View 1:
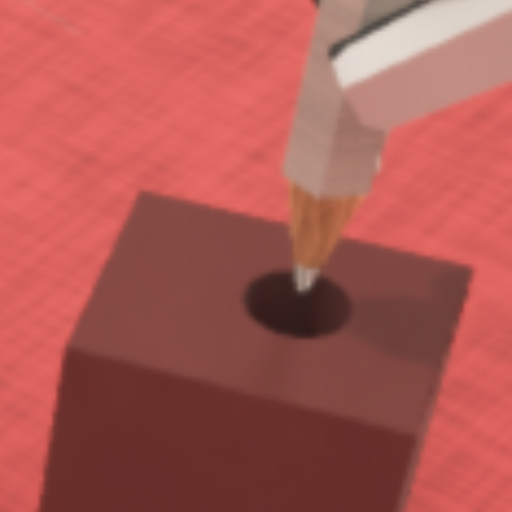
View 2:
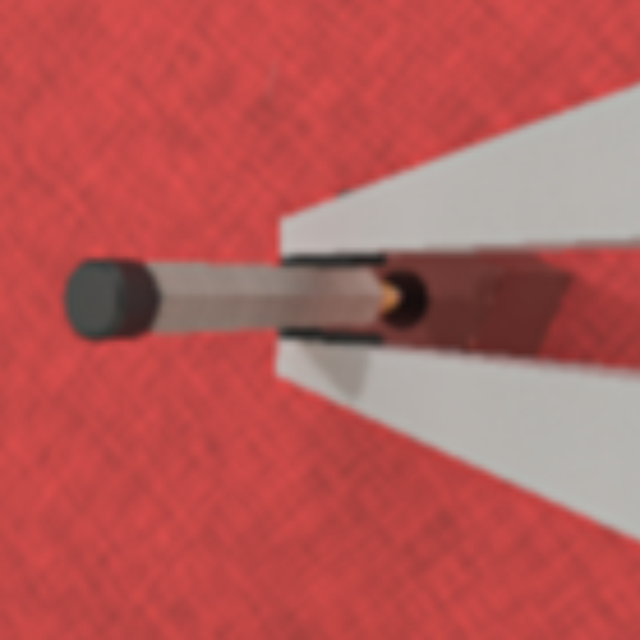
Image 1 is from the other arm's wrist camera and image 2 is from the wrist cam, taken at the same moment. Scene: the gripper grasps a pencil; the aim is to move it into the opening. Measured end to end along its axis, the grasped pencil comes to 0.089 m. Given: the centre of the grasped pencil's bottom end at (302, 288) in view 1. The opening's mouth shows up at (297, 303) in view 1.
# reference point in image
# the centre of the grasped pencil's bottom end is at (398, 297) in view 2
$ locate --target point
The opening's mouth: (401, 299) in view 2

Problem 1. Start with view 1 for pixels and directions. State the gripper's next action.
Shift the pencil 1 mm toward the viewer. Then push it straight in.
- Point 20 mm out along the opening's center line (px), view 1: (331, 160)
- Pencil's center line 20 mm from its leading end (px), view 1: (336, 145)
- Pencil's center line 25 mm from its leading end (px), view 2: (335, 297)
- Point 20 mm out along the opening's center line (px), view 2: (352, 298)
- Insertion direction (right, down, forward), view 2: [0.49, -0.02, 0.87]
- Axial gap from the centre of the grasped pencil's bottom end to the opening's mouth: 2 mm
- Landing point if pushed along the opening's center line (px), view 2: (402, 297)
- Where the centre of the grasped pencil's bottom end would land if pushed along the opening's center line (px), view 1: (299, 301)
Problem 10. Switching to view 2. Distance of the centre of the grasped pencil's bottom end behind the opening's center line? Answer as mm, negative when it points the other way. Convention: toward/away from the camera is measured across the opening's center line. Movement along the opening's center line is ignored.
0
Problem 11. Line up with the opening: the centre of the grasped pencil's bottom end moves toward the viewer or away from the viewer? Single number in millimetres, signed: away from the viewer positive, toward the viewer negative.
0
